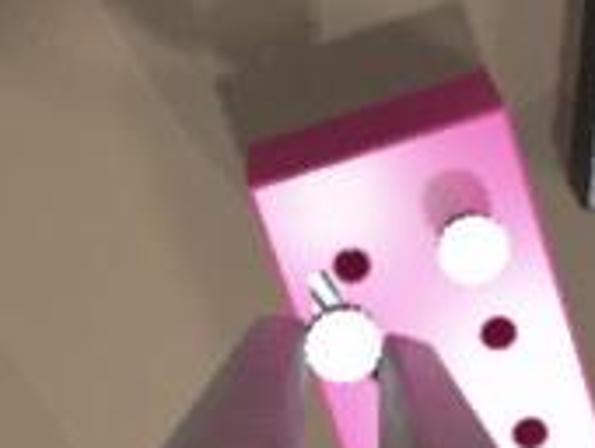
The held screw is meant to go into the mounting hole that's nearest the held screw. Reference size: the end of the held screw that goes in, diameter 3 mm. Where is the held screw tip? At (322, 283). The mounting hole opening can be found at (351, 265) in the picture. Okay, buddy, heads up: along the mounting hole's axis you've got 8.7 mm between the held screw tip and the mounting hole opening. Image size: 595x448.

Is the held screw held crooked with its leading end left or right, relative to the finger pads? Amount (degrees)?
left, 8°
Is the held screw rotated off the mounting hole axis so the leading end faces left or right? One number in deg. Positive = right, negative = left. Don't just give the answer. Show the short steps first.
Leading end at (322, 283)
10 mm back along its center line: (336, 321)
If it were straight, that would be at (327, 321)
The difference has a component of 8.5 px right
At about 10.35 px/mm, that's 8.5 / 10.35 = 0.8 mm
Its rear end leans asin(0.8 / 10) = 5° that way, so its leading end points left
Answer: -5
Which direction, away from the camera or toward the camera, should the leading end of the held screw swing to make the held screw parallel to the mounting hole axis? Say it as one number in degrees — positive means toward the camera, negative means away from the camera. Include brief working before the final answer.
If it were straight, the held screw would be seen about 22° from end-on
It's seen about 23° from end-on
Its rear end leans 23 - 22 = 1° away from the camera, so its leading end points toward the camera
Answer: -1
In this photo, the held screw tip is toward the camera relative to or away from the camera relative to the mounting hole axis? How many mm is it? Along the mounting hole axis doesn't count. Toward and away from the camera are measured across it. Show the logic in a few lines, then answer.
Leading end at (322, 283), mounting hole at (351, 265)
Gap along the axis ≈ 8.7 mm
Pushed straight in, it lands at (319, 252)
Its miss has a component of 17.3 px toward the camera
Scale that way ≈ 8.74 px/mm
Offset = 17.3 / 8.74 = 2.0 mm
Answer: toward, 2.0 mm
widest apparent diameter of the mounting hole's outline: 36 px
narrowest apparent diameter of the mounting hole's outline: 33 px
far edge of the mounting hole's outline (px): (353, 282)
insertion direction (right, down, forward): [-0.04, -0.33, 0.94]
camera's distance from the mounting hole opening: 19.0 cm
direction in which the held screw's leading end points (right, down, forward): [-0.12, -0.33, 0.93]
